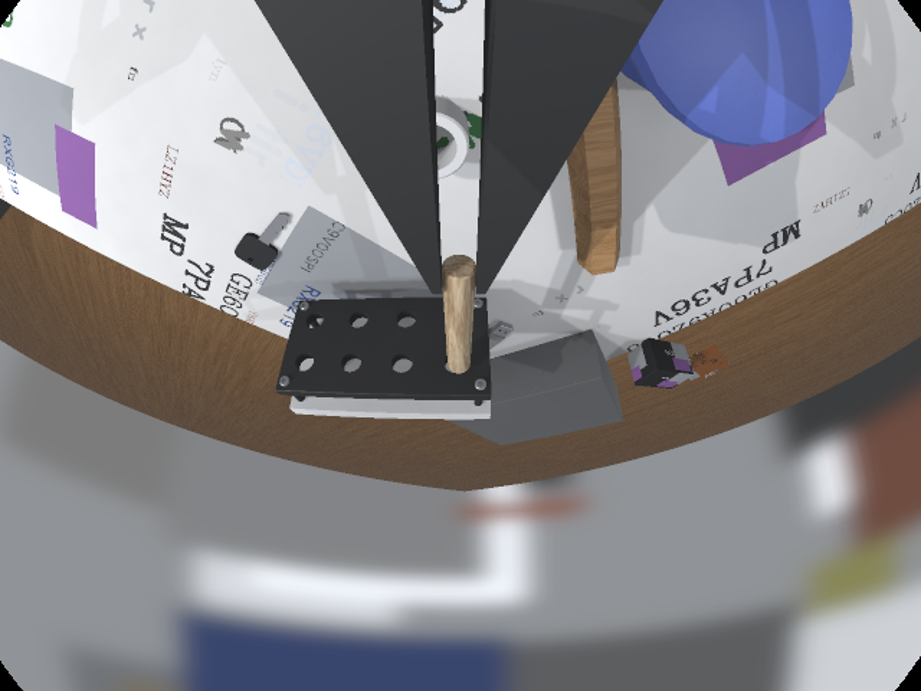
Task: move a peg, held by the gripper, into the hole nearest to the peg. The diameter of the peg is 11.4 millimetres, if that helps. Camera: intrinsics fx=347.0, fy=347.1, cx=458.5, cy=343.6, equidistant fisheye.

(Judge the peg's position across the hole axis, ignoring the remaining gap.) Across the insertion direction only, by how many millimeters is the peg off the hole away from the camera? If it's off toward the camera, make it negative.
-2.9 mm

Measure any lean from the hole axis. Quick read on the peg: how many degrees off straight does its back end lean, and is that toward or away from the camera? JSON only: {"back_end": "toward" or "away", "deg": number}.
{"back_end": "toward", "deg": 3}

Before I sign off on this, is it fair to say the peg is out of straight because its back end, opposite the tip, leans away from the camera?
No

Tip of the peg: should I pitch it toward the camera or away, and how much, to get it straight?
Toward, 3°

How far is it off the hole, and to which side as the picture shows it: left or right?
1.9 mm to the right

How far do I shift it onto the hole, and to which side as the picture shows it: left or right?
1.9 mm to the left
